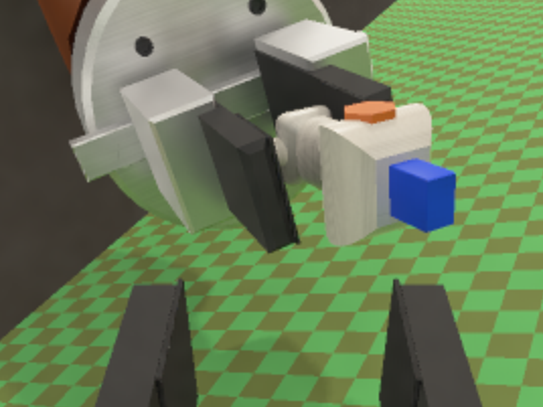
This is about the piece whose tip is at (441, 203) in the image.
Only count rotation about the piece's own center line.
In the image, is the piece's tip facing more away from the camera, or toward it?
Toward
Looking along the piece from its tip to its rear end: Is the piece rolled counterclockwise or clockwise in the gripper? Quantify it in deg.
10 degrees clockwise
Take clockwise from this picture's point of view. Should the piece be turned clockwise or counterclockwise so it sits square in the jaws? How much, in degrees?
10 degrees counterclockwise
